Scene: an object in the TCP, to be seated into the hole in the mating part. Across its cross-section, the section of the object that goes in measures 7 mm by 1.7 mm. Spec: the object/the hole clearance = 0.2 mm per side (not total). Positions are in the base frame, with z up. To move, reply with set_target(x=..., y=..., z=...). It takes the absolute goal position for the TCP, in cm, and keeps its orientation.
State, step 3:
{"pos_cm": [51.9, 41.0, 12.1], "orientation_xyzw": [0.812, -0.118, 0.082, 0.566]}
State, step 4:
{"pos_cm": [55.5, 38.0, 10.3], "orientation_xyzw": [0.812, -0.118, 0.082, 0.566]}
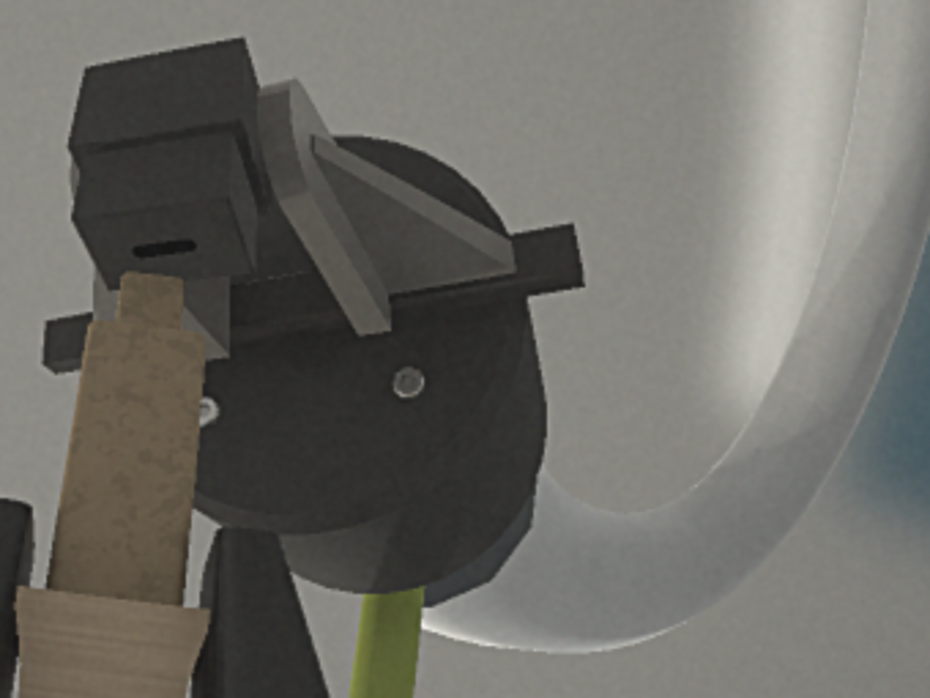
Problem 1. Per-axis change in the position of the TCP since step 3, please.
[3.6, -3.0, -1.8]
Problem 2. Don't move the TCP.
set_target(x=55.5, y=38.0, z=10.3)
